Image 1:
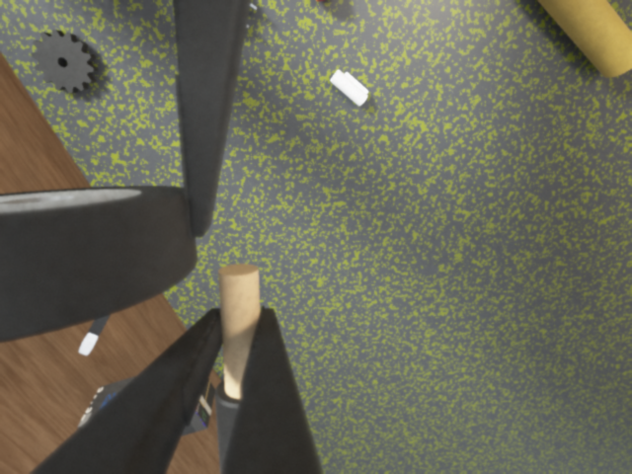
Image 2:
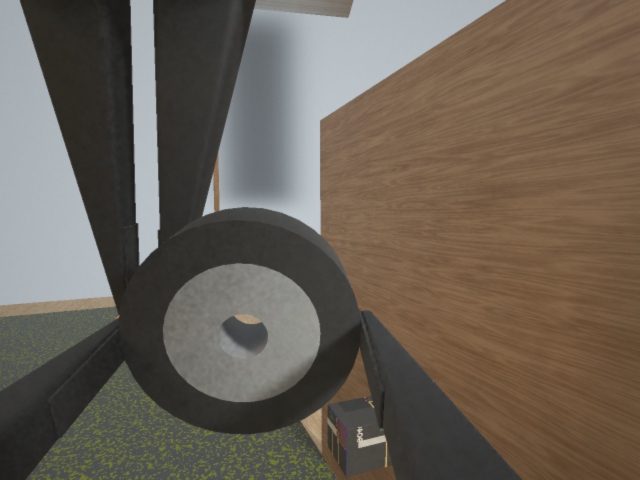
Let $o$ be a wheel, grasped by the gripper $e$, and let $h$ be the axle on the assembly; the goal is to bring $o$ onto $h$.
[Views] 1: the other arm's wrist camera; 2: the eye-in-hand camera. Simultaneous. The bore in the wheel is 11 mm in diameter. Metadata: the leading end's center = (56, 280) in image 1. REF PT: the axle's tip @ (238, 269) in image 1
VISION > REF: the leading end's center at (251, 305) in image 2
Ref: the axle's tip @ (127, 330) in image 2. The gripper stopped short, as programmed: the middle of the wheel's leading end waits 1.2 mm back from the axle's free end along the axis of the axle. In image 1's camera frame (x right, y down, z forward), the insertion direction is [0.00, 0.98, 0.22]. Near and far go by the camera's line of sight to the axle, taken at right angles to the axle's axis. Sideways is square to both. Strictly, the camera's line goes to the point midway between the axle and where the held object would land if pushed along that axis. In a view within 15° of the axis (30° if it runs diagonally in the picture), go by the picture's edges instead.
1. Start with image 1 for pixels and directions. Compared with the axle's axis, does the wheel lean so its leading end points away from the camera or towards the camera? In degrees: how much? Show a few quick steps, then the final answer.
Leading end at (56, 280)
10 mm back along its center line: (45, 230)
If it were straight, that would be at (47, 230)
The difference has a component of 0.0 px away from the camera
At about 1.59 px/mm, that's 0.0 / 1.59 = 0.0 mm
Its tail end leans asin(0.0 / 10) = 0° that way
So: 0°
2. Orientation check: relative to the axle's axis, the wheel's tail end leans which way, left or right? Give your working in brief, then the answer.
Leading end at (56, 280)
10 mm back along its center line: (45, 230)
If it were straight, that would be at (47, 230)
The difference has a component of 2.7 px left
At about 6.52 px/mm, that's 2.7 / 6.52 = 0.4 mm
Its tail end leans asin(0.4 / 10) = 2° that way, so its leading end points right
So: left
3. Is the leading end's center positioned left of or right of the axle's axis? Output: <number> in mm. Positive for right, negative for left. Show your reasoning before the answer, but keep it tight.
Leading end at (56, 280), axle at (238, 269)
Gap along the axis ≈ 1.2 mm
Pushed straight on, it lands at (57, 286)
Its miss has a component of 181.1 px left
Scale that way ≈ 5.23 px/mm
Offset = 181.1 / 5.23 = 34.6 mm
So: -34.6
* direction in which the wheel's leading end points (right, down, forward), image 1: [0.03, 0.97, 0.23]
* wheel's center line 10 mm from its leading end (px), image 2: (246, 323)
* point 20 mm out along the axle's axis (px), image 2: (82, 379)
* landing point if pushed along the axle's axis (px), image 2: (252, 303)
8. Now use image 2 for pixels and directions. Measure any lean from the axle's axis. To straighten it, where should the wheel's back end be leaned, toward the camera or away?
It should be leaned away from the camera.
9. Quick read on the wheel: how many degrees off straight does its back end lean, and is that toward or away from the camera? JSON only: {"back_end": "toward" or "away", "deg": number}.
{"back_end": "toward", "deg": 2}
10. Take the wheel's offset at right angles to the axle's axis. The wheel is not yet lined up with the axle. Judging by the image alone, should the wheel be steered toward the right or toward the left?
Toward the left
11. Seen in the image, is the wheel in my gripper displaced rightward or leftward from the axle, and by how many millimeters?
Rightward, 23.6 mm
